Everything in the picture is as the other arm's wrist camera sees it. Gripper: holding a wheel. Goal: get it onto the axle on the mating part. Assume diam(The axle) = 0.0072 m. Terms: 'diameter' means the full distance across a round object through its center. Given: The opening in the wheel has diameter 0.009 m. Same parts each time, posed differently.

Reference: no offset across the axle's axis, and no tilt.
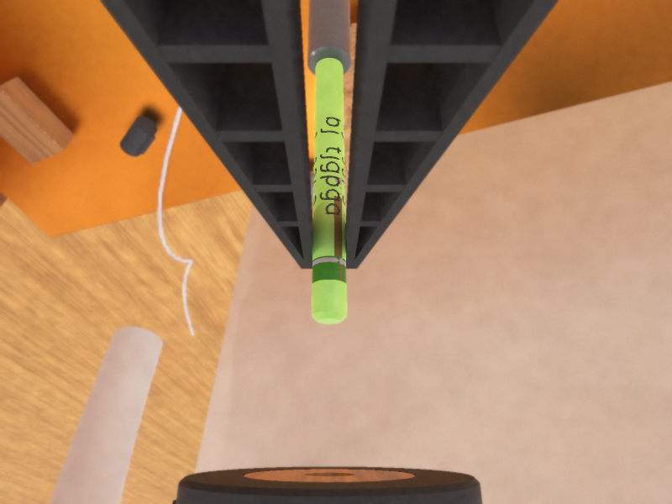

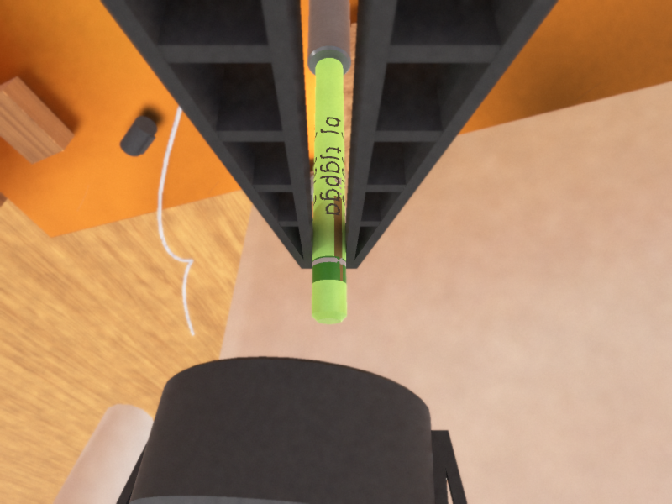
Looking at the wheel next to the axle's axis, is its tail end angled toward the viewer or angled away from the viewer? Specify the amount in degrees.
toward, 14 degrees

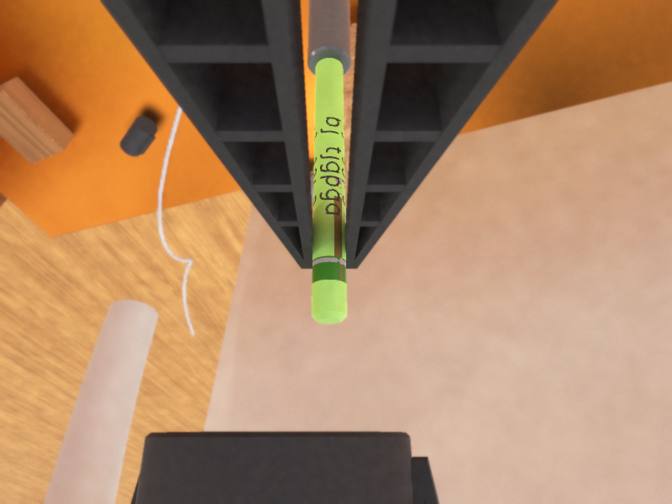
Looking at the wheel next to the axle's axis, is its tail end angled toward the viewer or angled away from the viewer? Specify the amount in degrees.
0 degrees

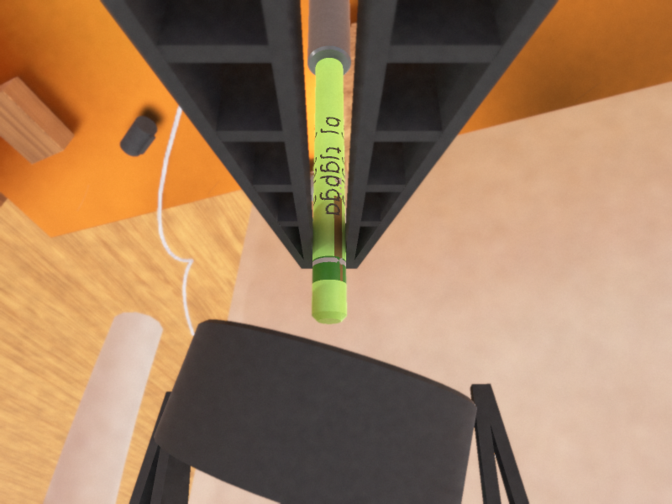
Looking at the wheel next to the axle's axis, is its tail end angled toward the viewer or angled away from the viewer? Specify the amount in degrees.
away, 3 degrees

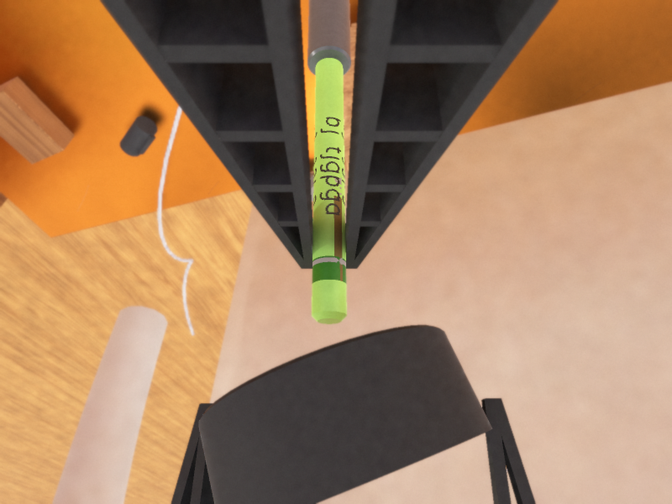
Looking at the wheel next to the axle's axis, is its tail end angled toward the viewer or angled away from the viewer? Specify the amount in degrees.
toward, 5 degrees

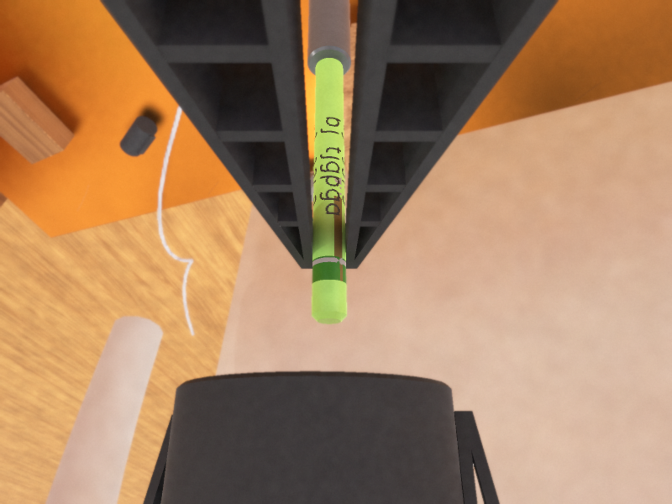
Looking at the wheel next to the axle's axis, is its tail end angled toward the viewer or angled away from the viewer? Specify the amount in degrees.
0 degrees

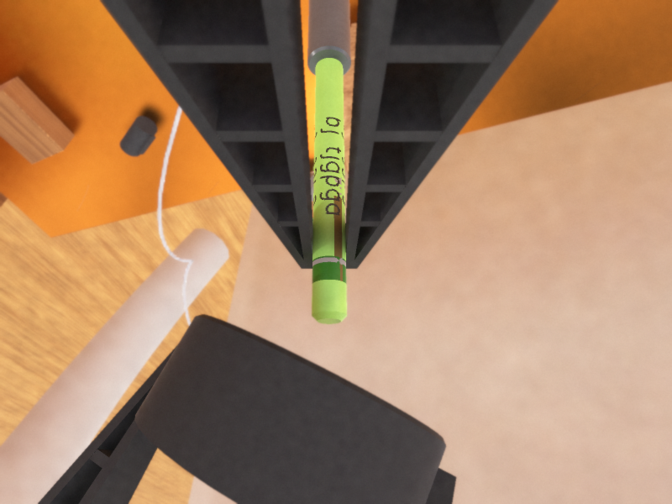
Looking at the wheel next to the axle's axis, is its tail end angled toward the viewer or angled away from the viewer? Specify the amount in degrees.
away, 3 degrees

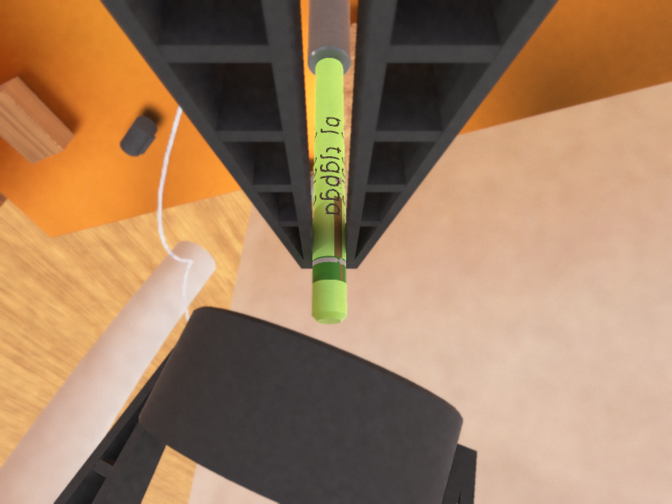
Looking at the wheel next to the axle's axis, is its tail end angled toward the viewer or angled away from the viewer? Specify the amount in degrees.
away, 2 degrees
